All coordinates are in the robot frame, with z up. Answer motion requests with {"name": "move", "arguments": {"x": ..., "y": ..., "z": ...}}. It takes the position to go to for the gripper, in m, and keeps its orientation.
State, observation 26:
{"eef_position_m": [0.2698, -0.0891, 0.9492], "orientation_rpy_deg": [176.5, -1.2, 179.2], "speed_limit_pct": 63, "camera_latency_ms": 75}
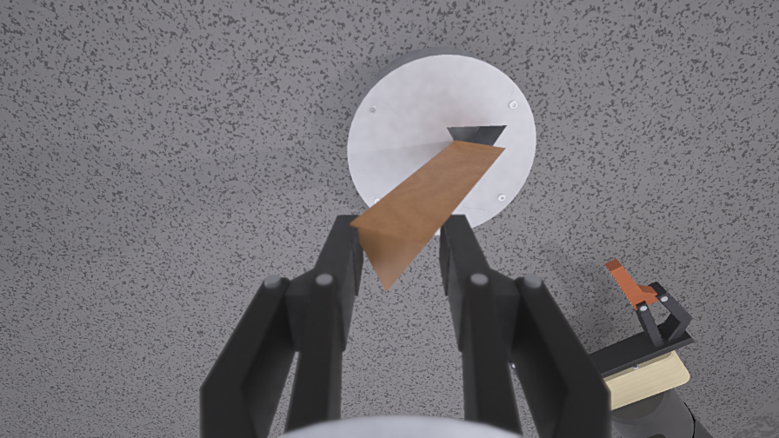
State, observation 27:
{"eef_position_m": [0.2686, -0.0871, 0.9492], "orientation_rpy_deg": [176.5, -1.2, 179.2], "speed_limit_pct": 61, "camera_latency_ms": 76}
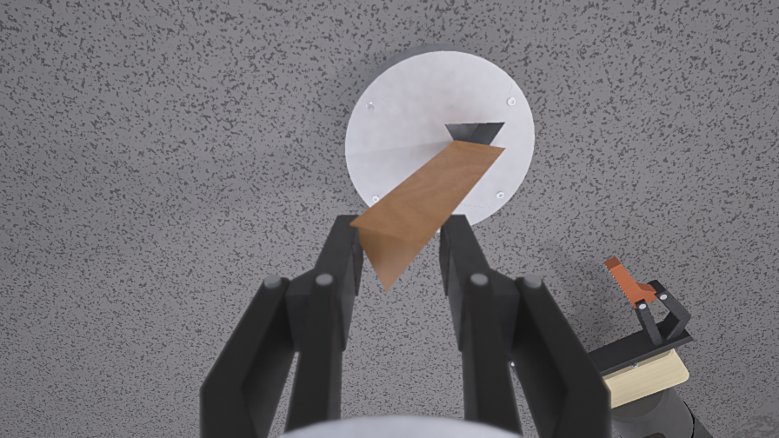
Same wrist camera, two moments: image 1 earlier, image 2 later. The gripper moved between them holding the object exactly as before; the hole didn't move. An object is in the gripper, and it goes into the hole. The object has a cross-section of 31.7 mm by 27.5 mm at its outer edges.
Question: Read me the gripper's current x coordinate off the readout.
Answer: 0.2686
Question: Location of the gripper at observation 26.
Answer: [0.2698, -0.0891, 0.9492]
